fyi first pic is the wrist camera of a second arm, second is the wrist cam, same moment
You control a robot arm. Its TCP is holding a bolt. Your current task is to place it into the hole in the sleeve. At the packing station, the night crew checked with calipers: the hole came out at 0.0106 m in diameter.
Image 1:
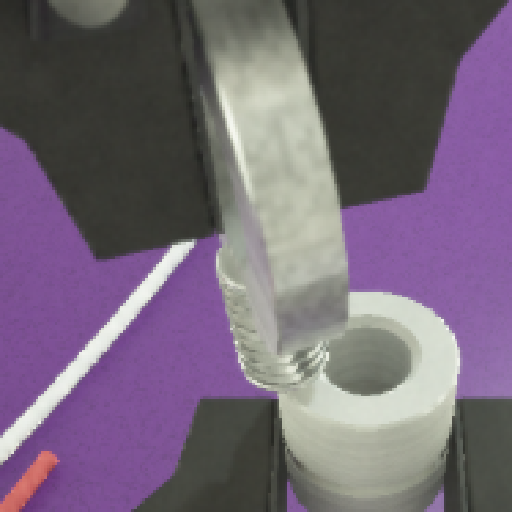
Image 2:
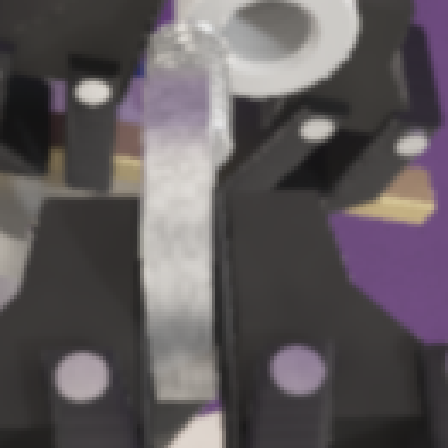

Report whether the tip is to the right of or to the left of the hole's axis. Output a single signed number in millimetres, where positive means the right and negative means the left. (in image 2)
-9.4

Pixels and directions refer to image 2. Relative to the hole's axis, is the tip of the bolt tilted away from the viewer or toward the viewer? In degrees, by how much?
1 degree away

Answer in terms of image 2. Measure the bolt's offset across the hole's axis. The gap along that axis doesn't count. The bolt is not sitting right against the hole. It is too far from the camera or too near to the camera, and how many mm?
Too near to the camera, by 1.3 mm.

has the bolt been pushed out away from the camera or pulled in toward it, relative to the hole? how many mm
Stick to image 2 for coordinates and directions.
pulled in toward the camera, 1.3 mm
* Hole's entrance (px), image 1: (366, 354)
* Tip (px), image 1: (284, 360)
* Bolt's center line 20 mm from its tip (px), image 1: (257, 214)
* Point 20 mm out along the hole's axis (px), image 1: (367, 211)
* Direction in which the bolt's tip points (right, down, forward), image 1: [0.07, 0.57, 0.82]
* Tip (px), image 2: (188, 49)
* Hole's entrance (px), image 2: (267, 38)
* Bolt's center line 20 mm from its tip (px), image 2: (185, 183)
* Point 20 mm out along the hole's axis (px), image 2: (281, 171)
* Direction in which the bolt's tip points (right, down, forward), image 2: [0.03, -0.84, 0.54]
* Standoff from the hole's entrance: 1.8 mm
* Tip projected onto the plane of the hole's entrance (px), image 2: (187, 38)
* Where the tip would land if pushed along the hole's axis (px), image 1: (286, 371)

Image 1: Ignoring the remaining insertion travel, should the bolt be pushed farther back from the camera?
Yes.
